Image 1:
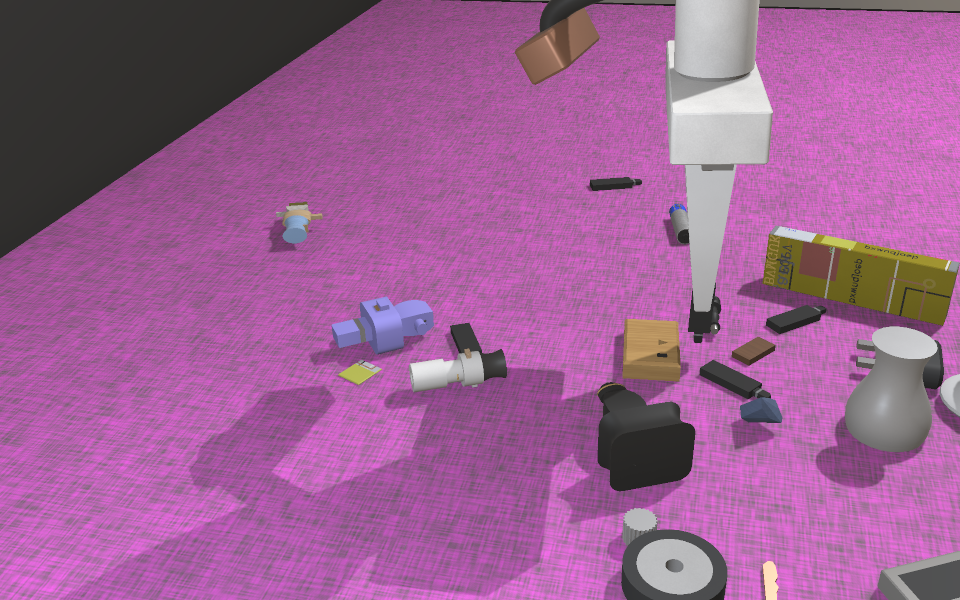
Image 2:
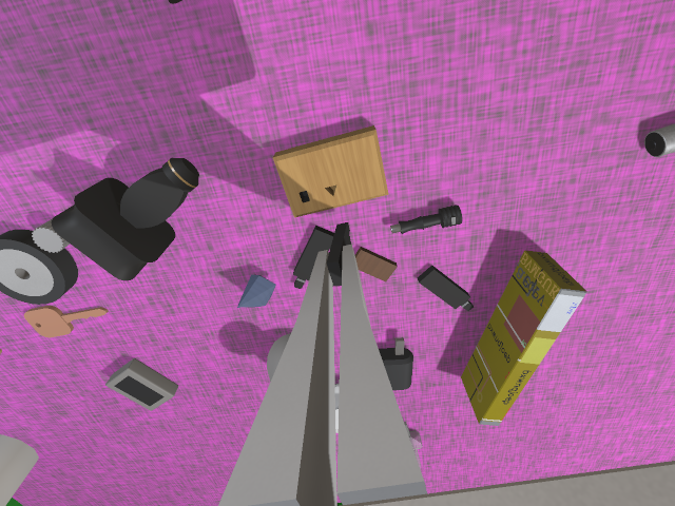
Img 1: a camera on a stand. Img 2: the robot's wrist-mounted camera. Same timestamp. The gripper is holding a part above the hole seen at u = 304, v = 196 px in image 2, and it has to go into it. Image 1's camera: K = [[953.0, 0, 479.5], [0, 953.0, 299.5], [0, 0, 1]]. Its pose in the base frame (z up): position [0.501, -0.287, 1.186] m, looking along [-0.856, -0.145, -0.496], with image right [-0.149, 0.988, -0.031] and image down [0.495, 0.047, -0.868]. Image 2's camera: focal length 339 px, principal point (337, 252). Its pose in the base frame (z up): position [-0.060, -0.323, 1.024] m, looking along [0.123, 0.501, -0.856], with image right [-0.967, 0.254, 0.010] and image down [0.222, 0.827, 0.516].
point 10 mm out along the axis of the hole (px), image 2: (303, 203)
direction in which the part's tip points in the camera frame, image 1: [0.05, 0.79, 0.61]
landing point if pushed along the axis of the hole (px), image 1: (697, 342)
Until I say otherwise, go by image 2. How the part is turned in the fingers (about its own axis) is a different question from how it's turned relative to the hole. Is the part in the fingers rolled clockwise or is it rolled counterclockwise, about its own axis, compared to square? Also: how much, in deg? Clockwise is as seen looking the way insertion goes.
3 deg clockwise
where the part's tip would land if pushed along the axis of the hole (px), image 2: (346, 225)
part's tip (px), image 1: (697, 341)
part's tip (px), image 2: (346, 225)
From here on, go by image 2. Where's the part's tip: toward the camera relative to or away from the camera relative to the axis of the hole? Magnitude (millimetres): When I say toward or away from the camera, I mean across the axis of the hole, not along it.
16.4 mm away
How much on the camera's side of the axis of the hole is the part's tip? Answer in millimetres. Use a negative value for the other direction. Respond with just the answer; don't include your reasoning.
-16.4
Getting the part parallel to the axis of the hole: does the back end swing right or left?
right
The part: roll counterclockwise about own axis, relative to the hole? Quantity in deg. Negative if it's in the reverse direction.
-3
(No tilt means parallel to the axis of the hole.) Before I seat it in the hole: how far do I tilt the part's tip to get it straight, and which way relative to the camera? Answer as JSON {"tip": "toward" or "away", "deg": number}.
{"tip": "away", "deg": 3}
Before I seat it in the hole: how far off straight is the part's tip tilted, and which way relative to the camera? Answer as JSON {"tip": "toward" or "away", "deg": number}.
{"tip": "toward", "deg": 3}
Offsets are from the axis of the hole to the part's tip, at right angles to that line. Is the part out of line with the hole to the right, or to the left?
right
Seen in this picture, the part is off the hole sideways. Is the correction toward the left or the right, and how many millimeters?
Toward the left, 24.6 mm
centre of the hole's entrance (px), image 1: (662, 355)
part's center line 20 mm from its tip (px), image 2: (342, 243)
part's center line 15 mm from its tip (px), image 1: (699, 324)
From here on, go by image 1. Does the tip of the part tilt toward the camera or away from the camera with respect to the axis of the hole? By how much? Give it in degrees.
8 deg away
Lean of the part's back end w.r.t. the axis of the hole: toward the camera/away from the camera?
toward
